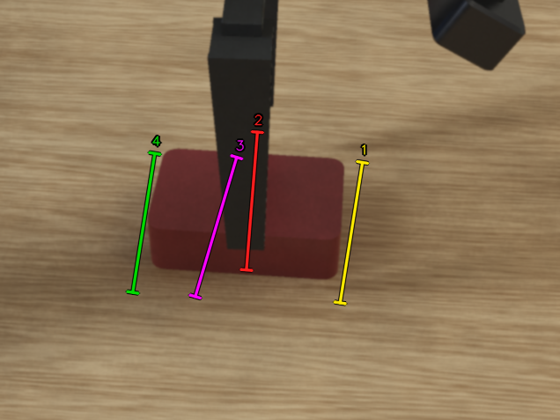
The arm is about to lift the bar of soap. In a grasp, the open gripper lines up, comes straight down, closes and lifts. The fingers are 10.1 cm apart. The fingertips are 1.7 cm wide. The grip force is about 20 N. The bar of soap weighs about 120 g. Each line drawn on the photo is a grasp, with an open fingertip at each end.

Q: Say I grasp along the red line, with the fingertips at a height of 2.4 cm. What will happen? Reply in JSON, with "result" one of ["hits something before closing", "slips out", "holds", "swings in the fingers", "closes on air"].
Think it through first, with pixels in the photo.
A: Open fingertips: (246, 269) and (257, 132)
Way in: clear.
The fingers overlap it by 0.3 cm from their tips.
Width at the pads: 5.9 cm
Once gripped, the pads press on it head-on.
Weight: about 120 g
Center of mass: (248, 212), 0.2 cm horizontally from the middle of where it's gripped
The pads can hold that.
Answer: {"result": "holds"}
